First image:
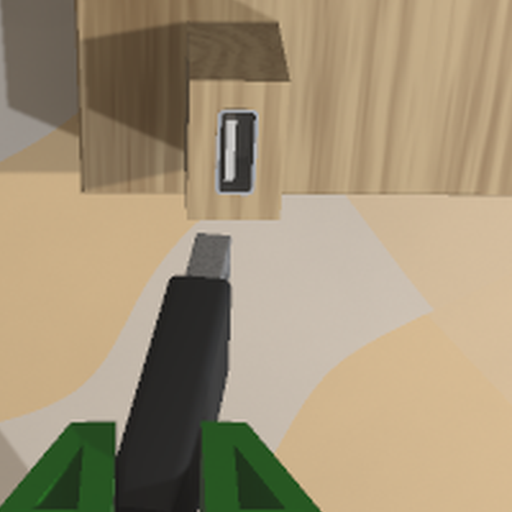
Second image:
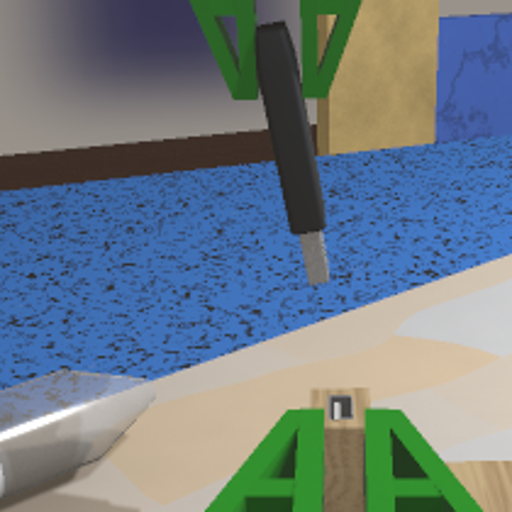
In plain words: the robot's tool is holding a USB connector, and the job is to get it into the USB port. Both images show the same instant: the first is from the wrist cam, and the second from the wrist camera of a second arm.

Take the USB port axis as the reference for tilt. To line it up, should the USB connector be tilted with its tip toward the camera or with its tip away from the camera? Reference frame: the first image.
Tilt it 2° with its tip away from the camera.
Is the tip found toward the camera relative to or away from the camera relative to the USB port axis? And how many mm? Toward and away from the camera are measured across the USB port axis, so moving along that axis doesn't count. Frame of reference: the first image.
away, 0.7 mm
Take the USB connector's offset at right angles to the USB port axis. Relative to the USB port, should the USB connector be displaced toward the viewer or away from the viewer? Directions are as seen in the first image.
Toward the viewer
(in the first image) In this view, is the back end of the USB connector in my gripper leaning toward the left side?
Yes
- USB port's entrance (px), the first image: (236, 153)
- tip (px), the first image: (212, 273)
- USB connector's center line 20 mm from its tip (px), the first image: (189, 364)
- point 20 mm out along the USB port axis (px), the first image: (243, 216)
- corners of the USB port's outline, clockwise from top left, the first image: (221, 112), (255, 112), (251, 191), (218, 191)
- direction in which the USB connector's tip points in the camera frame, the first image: [0.17, -0.67, 0.72]
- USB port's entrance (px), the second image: (340, 407)
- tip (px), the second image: (318, 274)
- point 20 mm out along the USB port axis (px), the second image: (339, 328)
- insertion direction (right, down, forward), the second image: [0.01, 0.87, 0.49]
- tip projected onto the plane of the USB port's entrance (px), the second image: (321, 410)
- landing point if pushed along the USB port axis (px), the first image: (205, 160)
